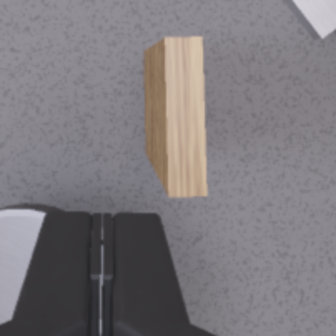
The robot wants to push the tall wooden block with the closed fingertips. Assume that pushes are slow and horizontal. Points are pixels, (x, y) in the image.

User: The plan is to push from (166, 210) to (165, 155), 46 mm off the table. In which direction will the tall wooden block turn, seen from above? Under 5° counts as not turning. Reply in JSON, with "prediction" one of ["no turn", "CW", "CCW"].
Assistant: {"prediction": "no turn"}
